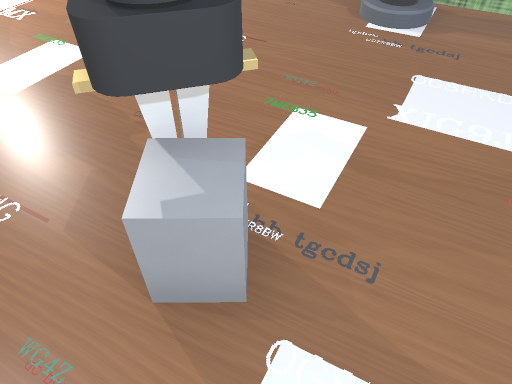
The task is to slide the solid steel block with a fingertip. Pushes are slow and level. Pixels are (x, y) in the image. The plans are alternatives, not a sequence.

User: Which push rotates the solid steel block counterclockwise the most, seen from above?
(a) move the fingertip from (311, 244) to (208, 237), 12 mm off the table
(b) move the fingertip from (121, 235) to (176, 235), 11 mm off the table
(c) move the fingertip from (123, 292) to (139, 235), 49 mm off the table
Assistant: (a)

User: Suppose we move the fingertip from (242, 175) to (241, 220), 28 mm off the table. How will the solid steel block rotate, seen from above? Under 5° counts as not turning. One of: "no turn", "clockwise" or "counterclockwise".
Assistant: clockwise

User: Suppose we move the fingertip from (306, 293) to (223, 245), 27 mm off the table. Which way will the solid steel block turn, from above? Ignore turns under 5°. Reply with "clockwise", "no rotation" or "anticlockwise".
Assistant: clockwise

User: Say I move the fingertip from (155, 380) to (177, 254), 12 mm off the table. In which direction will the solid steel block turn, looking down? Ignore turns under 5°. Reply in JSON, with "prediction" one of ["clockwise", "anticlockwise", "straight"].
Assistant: {"prediction": "clockwise"}

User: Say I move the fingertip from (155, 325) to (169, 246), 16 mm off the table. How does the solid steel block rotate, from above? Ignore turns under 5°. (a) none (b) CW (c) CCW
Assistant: b
